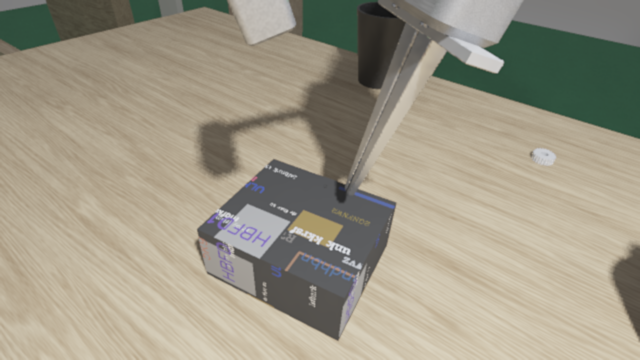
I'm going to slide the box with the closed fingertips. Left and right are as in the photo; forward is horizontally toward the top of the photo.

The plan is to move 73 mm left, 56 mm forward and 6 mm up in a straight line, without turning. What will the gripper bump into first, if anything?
Nothing
